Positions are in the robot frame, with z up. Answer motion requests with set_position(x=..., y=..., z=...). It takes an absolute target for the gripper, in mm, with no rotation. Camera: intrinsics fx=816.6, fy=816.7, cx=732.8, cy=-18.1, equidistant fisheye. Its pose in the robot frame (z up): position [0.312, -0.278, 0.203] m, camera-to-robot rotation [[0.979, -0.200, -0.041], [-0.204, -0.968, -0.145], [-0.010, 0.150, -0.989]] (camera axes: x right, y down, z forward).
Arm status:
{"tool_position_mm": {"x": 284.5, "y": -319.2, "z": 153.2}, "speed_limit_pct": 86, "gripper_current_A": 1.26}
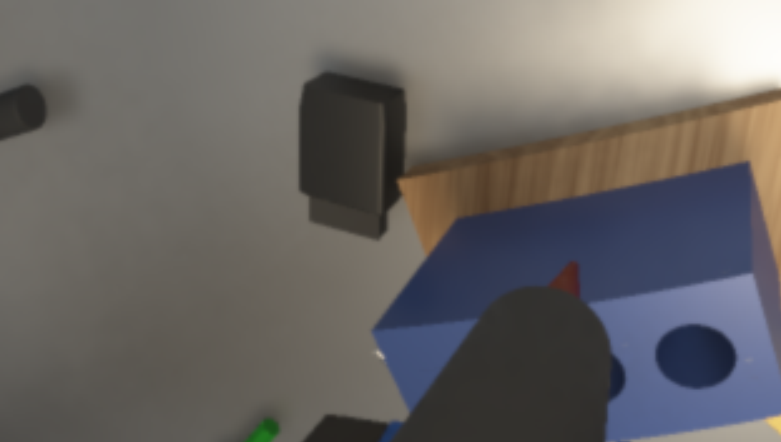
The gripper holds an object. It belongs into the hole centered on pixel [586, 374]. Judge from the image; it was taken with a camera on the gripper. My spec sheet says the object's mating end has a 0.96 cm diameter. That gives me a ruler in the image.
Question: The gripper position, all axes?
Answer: {"x": 284.5, "y": -319.2, "z": 153.2}
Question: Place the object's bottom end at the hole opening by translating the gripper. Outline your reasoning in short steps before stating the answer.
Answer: Now at {"x": 284.5, "y": -319.2, "z": 153.2}
Move by {"x": -6.2, "y": -27.2, "z": -4.9}
x: 284.5 - 6.2 = 278.3
y: -319.2 - 27.2 = -346.4
z: 153.2 - 4.9 = 148.3
Answer: set_position(x=278.3, y=-346.4, z=148.3)
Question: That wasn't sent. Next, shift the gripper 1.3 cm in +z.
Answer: set_position(x=284.5, y=-319.2, z=166.2)
